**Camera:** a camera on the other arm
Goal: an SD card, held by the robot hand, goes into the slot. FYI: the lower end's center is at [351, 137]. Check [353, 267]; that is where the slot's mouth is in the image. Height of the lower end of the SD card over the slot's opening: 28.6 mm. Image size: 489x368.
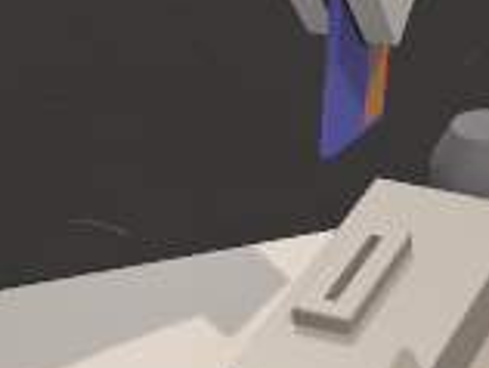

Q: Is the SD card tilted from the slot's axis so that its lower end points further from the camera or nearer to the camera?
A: nearer
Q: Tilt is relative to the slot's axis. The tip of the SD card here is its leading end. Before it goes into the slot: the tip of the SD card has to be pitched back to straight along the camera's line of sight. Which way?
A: Away from the lens
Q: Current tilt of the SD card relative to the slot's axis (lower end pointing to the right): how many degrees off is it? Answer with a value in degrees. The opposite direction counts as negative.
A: -4.0
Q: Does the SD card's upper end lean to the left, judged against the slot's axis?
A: no
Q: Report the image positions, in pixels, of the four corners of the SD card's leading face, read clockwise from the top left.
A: [320, 156], [371, 117], [381, 119], [330, 158]
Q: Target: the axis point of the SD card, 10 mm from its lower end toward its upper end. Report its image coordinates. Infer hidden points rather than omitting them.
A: [356, 82]
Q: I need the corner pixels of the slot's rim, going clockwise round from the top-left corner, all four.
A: [370, 234], [383, 237], [336, 301], [322, 298]
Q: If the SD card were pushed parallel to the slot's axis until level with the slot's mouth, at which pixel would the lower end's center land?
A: [351, 270]
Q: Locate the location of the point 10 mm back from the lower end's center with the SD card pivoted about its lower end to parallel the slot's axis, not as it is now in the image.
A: [352, 85]
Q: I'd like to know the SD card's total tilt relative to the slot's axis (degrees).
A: 9.9
